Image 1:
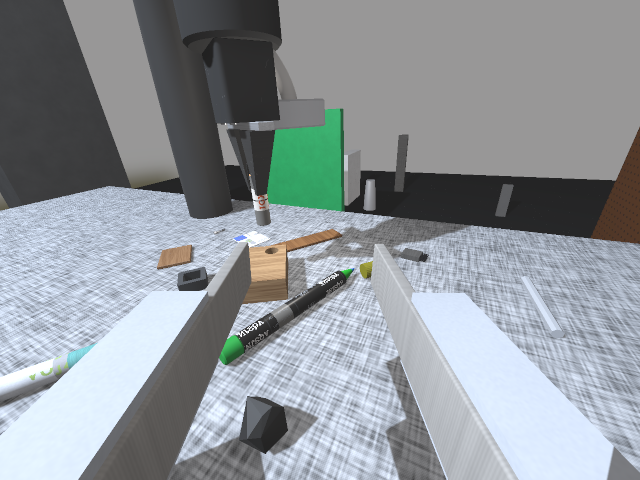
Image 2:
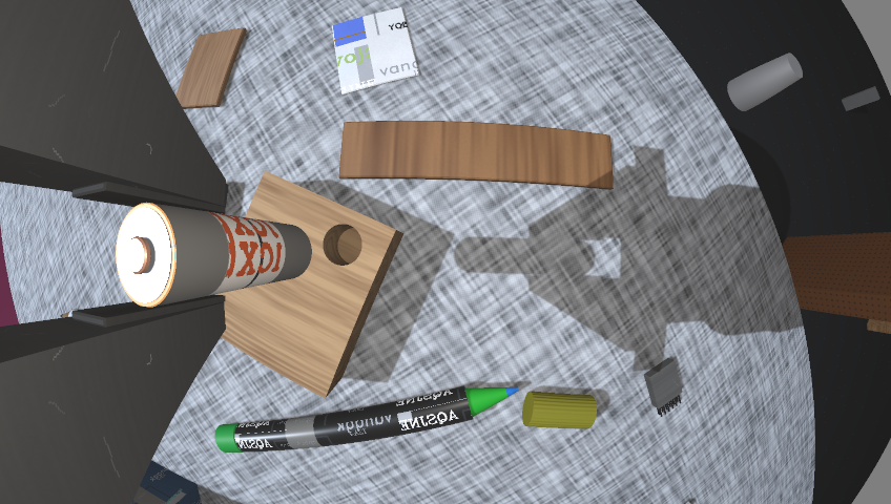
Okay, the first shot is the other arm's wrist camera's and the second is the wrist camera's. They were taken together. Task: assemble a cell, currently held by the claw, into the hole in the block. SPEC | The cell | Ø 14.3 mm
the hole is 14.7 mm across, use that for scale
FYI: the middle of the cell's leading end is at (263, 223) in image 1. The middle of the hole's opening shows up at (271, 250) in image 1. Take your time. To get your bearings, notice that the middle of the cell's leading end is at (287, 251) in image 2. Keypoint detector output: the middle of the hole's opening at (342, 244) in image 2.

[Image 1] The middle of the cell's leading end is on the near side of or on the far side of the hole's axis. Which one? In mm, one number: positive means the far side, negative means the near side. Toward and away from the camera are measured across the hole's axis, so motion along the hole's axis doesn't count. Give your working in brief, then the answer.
Image 1: leading end at (263, 223), hole at (271, 250)
Image 2: leading end at (287, 251), hole at (342, 244)
Let g be the gap along the axis, d the offset away from image 1's camera, and s the offset to the right in image 1
s ≈ -3.8 mm
In image 1 it looks 28.8 mm out along the axis: 0.89 g + 0.45 d = 28.8
In image 2 it looks 3.1 mm across the axis (down is positive): -0.98 d + 0.2 s = 3.1
Solving: g = 34.4 mm, d = -3.9 mm
Answer: -3.9
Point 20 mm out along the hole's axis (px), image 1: (269, 234)
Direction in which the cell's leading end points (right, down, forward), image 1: [0.04, 0.89, 0.44]
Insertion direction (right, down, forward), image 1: [0.05, 0.90, 0.43]
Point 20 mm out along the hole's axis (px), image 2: (322, 242)
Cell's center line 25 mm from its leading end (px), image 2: (235, 252)
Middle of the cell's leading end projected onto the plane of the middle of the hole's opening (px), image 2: (329, 252)
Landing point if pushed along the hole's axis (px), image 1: (268, 252)
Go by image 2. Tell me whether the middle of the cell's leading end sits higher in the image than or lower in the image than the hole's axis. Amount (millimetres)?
3.0 mm lower
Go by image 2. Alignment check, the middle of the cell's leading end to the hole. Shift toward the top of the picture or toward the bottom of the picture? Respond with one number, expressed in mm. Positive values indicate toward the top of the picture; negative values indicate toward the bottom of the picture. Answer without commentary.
3.0
